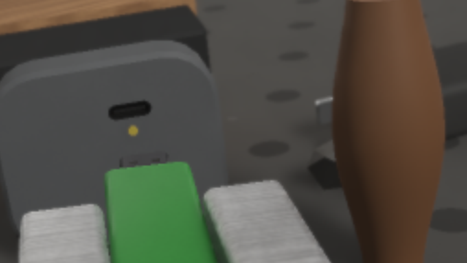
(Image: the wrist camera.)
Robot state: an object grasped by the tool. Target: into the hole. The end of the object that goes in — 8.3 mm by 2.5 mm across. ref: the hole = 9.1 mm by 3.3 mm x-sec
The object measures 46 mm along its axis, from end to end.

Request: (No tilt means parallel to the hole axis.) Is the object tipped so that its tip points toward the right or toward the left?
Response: Its tip points toward the right.
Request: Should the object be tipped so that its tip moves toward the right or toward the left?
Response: Its tip should move toward the left.
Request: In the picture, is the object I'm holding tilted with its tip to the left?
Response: No
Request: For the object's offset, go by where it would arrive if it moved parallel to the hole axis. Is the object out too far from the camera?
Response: No
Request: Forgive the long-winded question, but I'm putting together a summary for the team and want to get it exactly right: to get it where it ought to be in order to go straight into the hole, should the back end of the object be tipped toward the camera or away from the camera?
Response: Toward
